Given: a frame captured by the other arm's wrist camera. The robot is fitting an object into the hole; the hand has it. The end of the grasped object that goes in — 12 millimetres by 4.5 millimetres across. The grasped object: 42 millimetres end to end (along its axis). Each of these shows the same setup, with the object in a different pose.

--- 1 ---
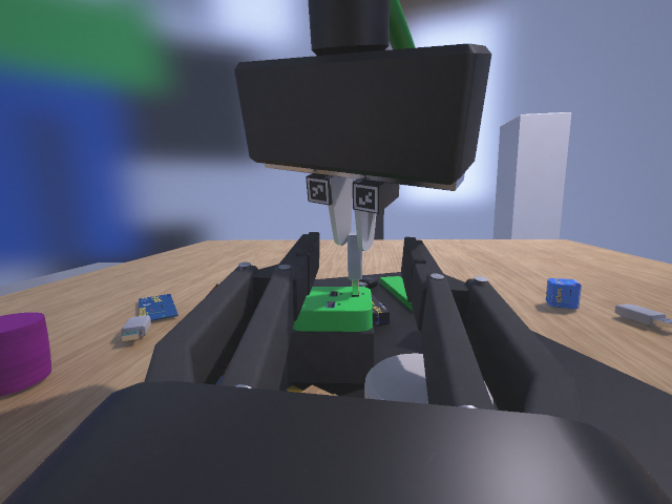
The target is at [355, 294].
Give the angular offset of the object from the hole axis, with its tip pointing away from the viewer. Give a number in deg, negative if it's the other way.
0

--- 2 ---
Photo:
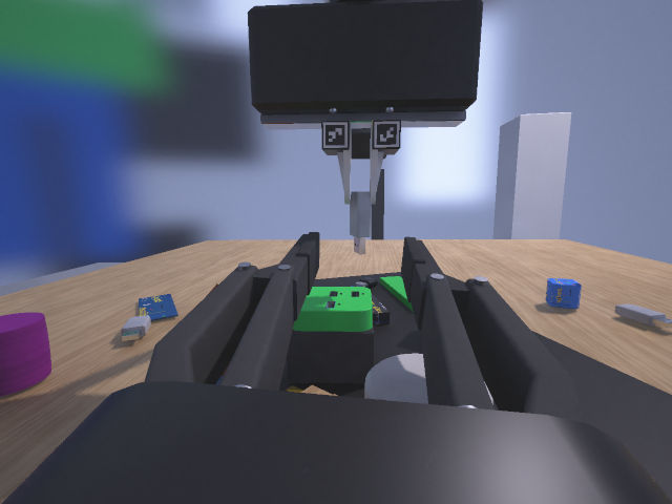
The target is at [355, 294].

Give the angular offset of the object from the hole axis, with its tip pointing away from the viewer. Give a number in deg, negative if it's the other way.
0

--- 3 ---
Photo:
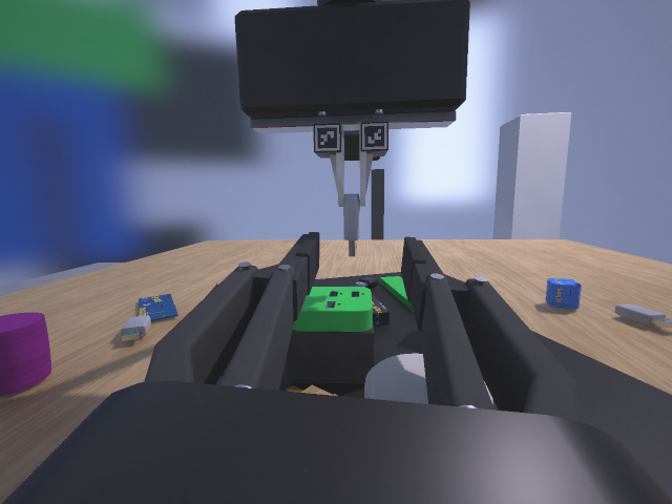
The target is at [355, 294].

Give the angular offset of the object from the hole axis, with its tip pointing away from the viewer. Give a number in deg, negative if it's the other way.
+2

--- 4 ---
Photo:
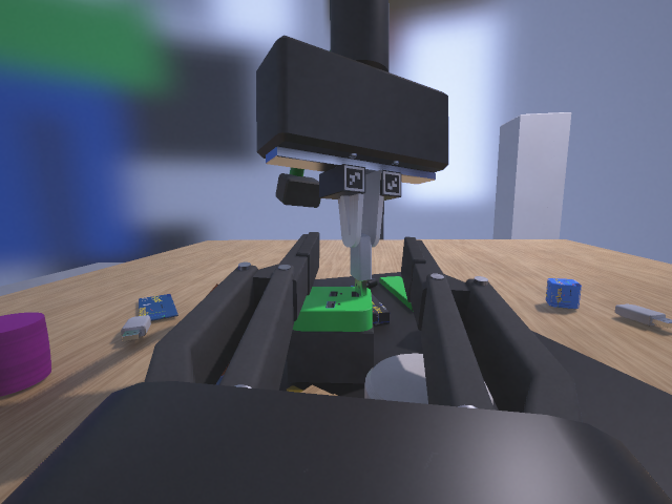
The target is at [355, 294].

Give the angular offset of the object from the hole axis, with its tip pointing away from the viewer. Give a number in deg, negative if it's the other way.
+4

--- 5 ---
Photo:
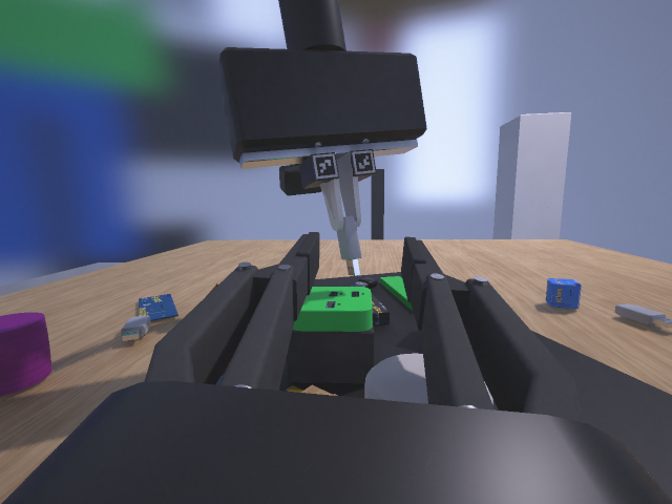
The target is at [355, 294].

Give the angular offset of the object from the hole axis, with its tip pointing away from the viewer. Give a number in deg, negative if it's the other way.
-5

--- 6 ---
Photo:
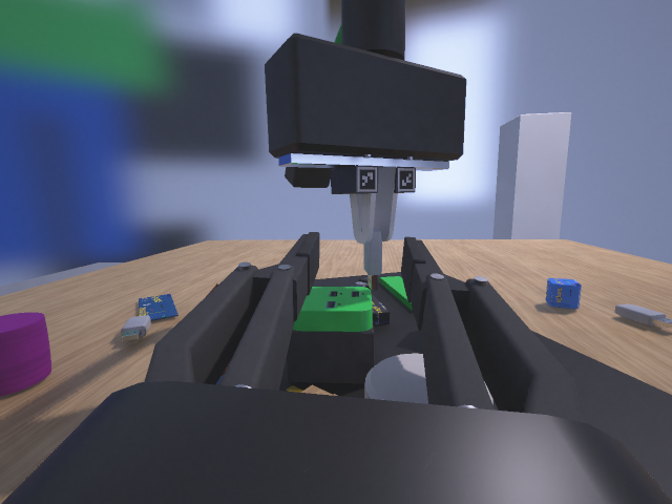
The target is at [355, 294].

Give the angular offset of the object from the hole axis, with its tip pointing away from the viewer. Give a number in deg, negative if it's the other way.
+3

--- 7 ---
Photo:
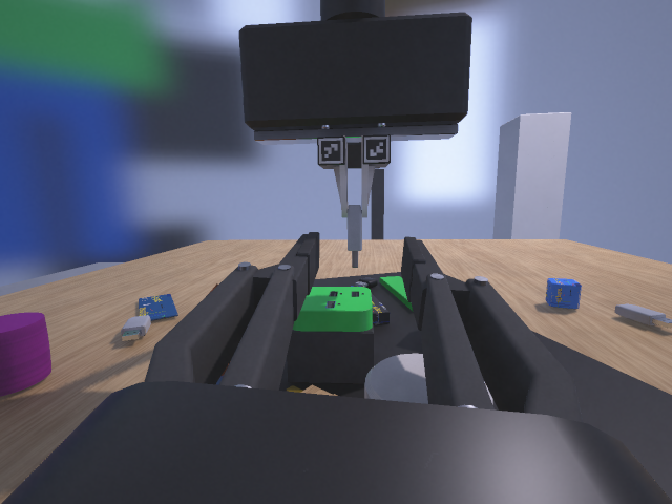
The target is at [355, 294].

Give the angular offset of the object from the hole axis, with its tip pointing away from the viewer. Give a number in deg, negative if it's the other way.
0

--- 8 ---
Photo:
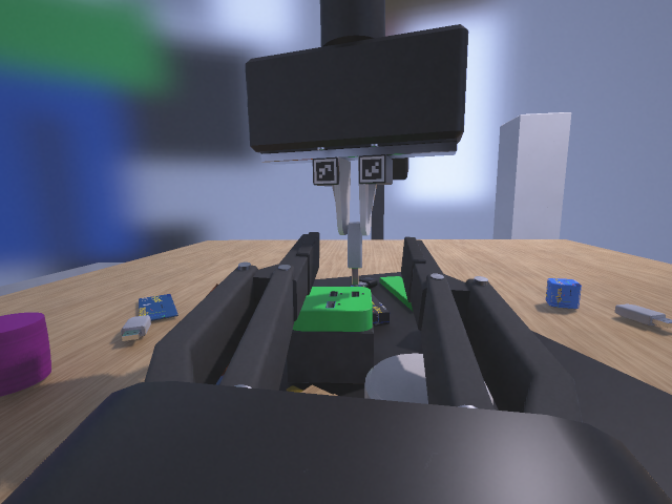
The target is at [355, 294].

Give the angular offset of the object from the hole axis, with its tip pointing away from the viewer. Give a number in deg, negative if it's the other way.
0
